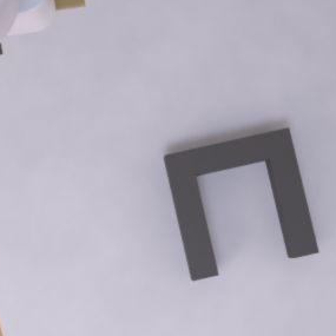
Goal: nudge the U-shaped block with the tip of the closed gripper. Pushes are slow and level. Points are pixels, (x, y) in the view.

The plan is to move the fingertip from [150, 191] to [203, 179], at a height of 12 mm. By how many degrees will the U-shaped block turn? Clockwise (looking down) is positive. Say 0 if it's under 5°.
7
